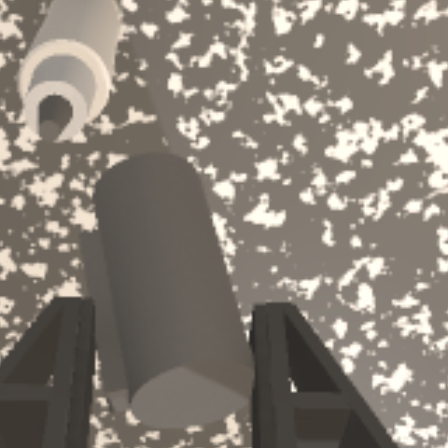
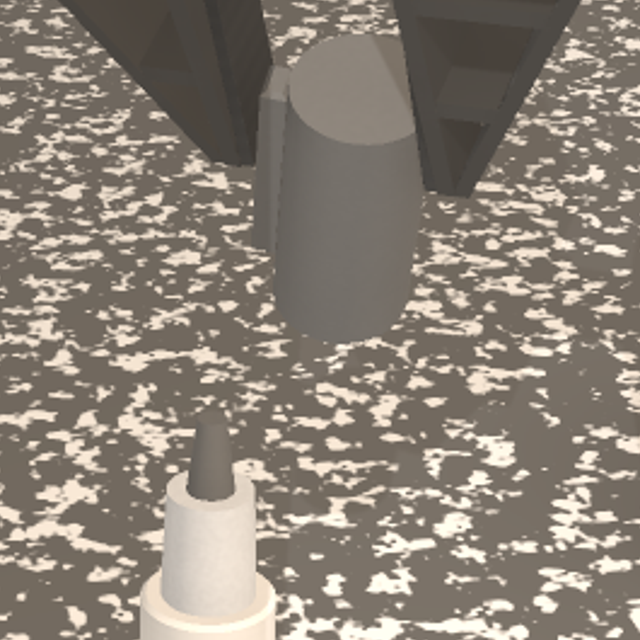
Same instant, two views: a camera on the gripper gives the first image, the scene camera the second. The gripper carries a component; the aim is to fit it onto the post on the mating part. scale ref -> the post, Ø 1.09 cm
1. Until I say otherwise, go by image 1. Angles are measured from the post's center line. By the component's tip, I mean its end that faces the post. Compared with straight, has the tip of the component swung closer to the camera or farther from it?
closer
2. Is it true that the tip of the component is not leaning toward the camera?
No
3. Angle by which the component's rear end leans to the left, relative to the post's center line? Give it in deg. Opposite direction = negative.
-14.6
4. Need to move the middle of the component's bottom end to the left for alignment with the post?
yes
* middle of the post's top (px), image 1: [48, 131]
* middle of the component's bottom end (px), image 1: [146, 189]
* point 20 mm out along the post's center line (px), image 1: [30, 187]
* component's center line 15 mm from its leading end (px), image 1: [169, 286]
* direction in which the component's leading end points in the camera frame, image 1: [-0.19, -0.73, 0.65]
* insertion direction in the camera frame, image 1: [-0.02, -0.40, 0.92]
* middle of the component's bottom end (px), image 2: [340, 292]
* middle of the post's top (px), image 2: [212, 417]
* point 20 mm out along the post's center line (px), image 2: [216, 245]
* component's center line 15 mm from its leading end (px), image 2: [351, 192]
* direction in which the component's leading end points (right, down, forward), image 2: [0.01, 0.53, 0.85]
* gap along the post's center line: 17.9 mm
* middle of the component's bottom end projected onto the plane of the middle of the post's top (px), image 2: [331, 448]
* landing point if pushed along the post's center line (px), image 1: [147, 138]
